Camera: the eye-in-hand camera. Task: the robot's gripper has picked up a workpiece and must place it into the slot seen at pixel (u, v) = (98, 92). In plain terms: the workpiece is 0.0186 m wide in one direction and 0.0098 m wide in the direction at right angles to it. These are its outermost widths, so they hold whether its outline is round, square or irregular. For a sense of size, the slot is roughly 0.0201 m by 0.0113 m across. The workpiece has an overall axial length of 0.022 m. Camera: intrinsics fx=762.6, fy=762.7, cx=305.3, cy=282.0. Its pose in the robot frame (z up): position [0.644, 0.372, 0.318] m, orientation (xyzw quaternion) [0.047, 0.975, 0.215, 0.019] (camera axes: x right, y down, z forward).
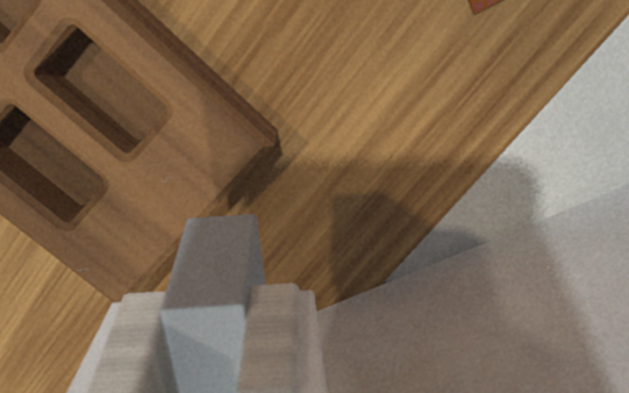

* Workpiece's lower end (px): (230,272)
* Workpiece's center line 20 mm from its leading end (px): (215,359)
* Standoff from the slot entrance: 2.44 cm
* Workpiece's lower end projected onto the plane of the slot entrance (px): (245,215)
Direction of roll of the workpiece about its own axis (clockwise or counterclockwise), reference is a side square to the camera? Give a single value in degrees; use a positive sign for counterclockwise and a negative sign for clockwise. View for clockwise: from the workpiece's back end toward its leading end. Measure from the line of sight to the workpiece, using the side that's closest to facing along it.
16
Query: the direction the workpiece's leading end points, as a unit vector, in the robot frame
[-0.01, -0.15, -0.99]
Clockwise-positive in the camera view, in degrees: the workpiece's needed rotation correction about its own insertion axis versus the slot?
-42°
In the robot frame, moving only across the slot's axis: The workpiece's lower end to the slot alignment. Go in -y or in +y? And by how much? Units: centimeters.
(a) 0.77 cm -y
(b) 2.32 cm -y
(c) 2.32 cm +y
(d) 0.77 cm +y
b
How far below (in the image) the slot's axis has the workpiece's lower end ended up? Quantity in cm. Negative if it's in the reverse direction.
2.10
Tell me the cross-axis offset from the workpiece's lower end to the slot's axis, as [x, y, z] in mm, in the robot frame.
[21.1, -23.2, 0.0]
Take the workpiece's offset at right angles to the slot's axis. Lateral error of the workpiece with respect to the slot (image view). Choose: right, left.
Right
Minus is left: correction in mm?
-23.3 mm
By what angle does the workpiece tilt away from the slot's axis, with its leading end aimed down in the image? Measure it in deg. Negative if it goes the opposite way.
-8
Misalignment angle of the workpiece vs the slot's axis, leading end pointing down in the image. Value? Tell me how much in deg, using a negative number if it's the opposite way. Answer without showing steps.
-8
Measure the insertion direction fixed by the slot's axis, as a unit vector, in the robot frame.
[0.00, 0.00, -1.00]
